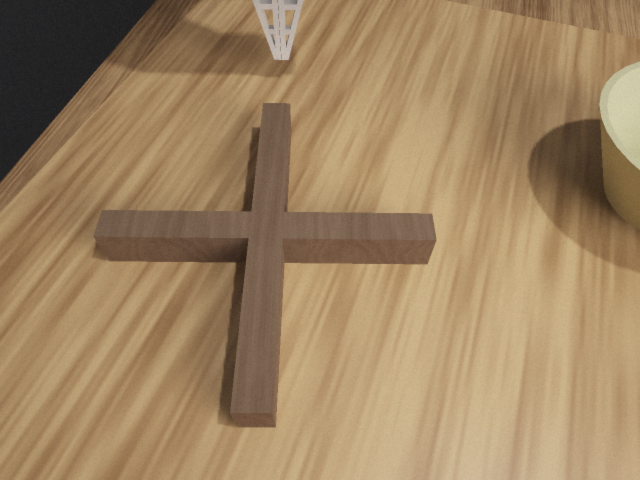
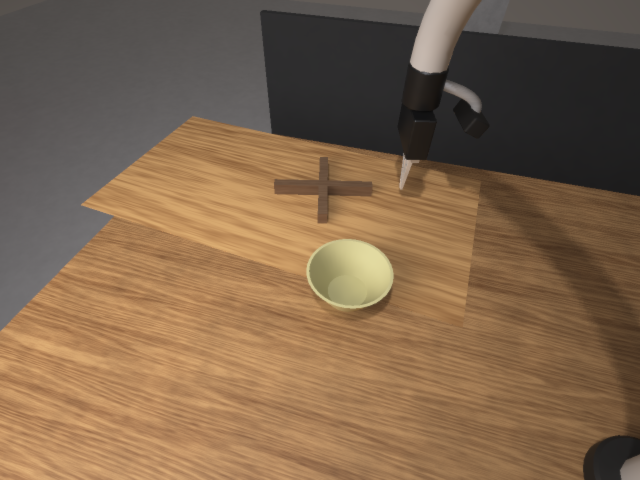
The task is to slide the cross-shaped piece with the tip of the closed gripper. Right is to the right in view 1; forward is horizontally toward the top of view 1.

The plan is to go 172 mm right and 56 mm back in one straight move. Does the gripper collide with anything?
Yes
